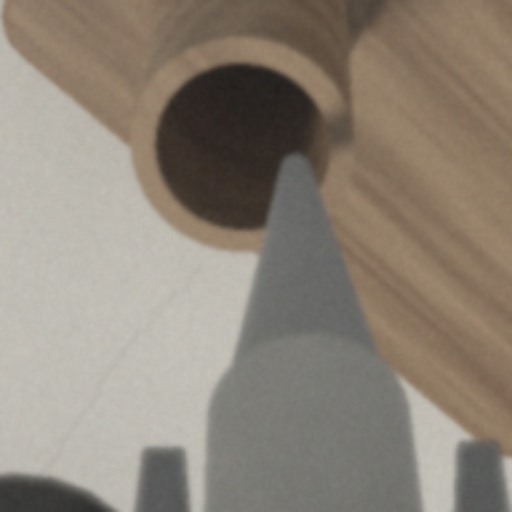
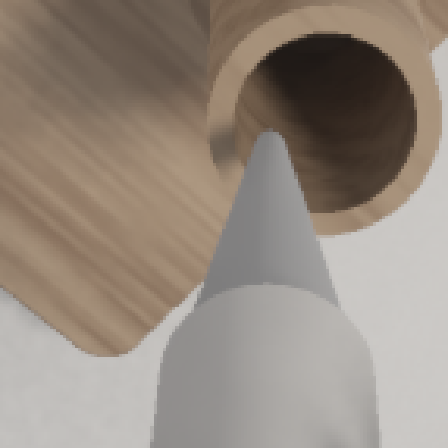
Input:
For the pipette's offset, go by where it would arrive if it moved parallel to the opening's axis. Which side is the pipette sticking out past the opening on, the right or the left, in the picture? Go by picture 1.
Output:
right
